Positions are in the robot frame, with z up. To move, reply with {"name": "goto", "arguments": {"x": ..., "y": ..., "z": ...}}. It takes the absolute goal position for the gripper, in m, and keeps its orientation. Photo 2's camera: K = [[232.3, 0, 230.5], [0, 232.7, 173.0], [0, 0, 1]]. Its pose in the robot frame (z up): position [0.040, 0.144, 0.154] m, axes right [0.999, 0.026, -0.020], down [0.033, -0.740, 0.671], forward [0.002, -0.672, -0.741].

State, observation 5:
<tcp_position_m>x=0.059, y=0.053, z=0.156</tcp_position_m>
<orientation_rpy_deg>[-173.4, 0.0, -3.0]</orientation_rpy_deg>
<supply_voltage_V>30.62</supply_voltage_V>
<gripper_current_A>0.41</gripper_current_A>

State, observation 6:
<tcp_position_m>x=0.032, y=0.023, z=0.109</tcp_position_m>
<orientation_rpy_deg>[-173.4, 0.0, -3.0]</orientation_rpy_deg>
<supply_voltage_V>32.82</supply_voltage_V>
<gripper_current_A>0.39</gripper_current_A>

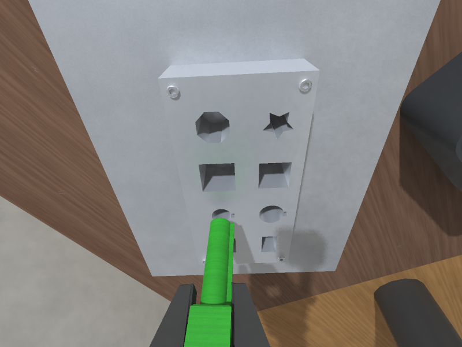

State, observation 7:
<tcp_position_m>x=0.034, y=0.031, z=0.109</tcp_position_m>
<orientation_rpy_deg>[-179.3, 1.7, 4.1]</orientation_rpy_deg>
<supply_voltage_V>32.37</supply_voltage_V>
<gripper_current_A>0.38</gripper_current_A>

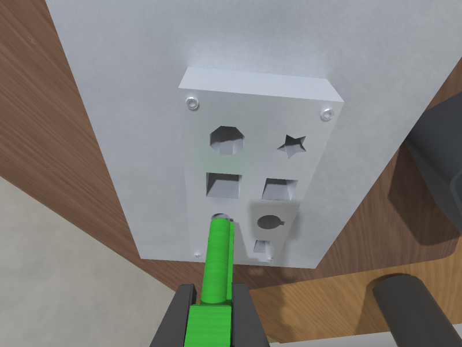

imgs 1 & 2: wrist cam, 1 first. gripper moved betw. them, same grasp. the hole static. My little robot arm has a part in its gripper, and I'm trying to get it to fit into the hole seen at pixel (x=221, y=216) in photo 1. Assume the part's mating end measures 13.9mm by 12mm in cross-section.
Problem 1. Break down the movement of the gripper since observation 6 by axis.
x=0.002, y=0.008, z=0.000
